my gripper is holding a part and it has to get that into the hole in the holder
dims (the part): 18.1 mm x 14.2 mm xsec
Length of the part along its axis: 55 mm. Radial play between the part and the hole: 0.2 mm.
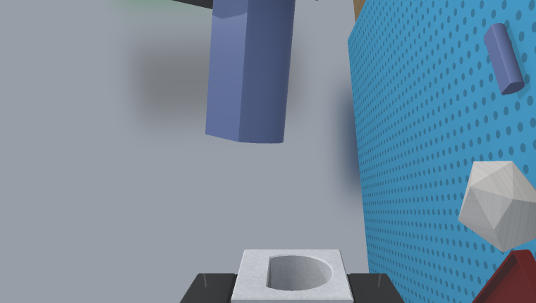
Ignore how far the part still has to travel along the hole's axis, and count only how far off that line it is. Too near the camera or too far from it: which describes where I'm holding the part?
Too far from it.

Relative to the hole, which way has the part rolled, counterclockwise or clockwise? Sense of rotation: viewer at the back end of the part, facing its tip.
counterclockwise

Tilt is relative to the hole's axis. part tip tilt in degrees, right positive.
-5

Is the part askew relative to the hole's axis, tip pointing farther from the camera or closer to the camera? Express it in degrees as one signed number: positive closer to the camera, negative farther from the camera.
4

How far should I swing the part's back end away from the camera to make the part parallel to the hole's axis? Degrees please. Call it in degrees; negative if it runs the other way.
-4
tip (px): x=242, y=138
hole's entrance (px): x=292, y=270
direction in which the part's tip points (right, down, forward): [-0.09, 0.99, 0.14]
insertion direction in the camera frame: [0.00, 0.98, 0.21]
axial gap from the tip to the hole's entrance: 30.9 mm
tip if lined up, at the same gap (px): x=292, y=138
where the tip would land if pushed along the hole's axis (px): x=245, y=270
